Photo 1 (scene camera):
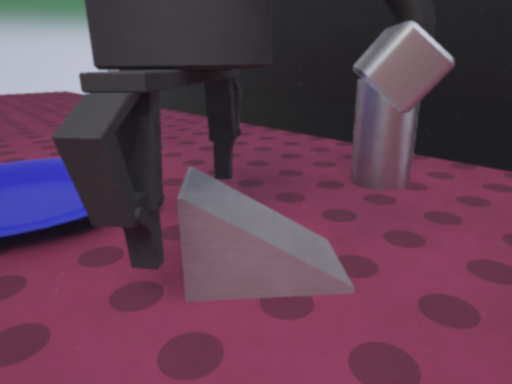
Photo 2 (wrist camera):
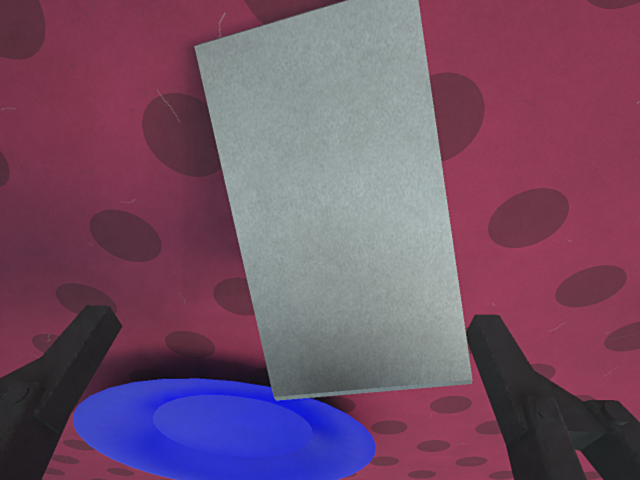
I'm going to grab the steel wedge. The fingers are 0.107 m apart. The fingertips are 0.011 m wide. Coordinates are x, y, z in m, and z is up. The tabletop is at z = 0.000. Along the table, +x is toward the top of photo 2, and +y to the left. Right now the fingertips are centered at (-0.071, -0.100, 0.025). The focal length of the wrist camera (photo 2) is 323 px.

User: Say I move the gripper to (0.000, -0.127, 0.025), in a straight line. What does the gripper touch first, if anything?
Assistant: Nothing
